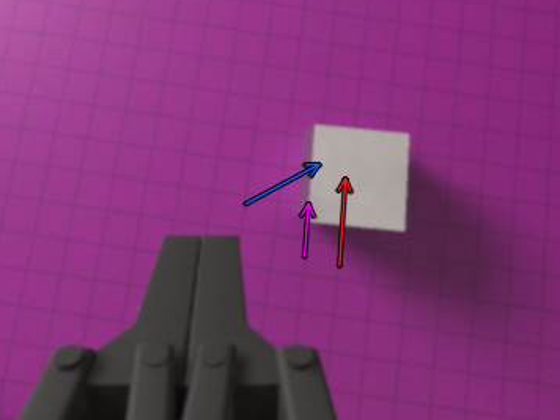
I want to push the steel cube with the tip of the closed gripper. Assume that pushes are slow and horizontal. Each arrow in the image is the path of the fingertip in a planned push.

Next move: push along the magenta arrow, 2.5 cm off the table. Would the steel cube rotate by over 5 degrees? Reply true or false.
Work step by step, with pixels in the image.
The push goes from (304, 257) to (308, 203).
In the image, it goes mostly up.
The center of mass is at (349, 176).
The push's line passes left of the center of mass.
Pushing up, left of the center of mass, turns it clockwise.
Answer: true
